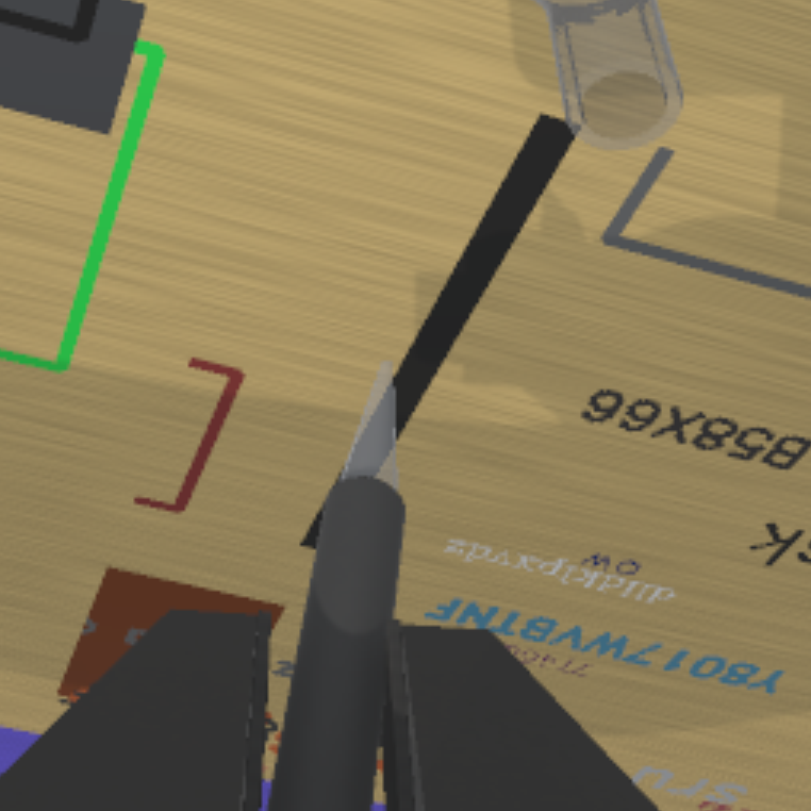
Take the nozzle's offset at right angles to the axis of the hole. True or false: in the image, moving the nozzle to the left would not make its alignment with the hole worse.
False
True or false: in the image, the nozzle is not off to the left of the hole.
False
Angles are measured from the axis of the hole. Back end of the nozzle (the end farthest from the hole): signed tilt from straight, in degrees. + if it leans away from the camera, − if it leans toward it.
-14°
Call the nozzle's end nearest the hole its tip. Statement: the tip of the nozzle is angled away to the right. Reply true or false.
true
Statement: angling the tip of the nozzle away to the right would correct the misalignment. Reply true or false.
false
